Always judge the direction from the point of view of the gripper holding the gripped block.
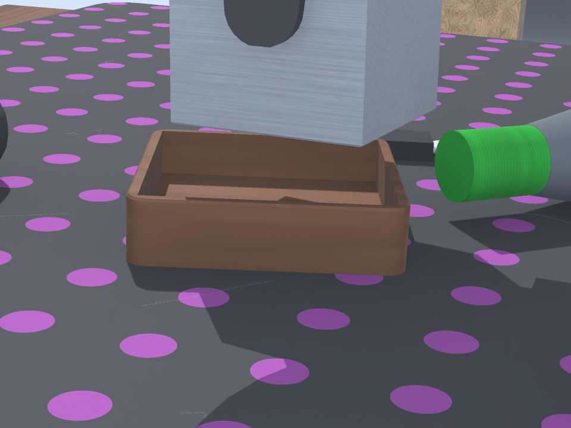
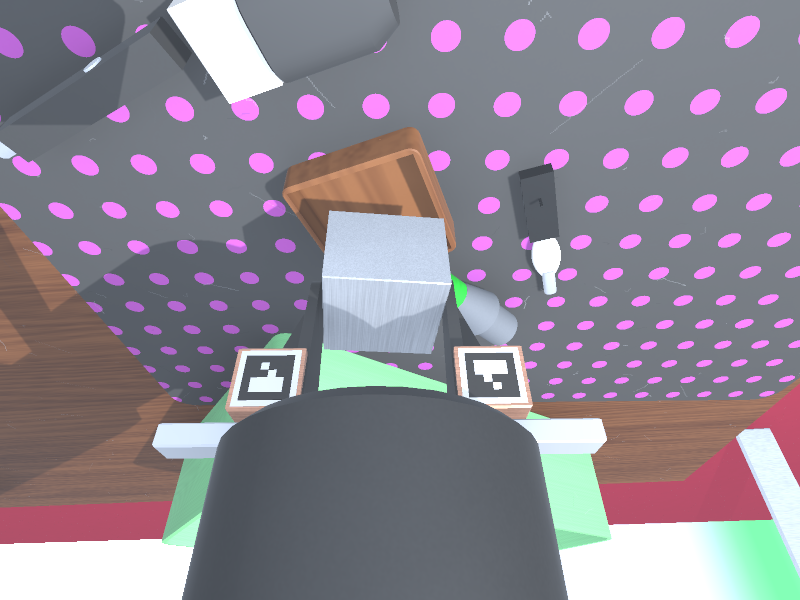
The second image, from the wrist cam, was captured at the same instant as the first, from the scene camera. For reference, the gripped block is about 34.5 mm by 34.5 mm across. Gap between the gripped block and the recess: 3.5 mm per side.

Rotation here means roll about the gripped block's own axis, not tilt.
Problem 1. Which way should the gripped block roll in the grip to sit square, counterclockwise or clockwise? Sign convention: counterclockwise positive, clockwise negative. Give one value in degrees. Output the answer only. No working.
7
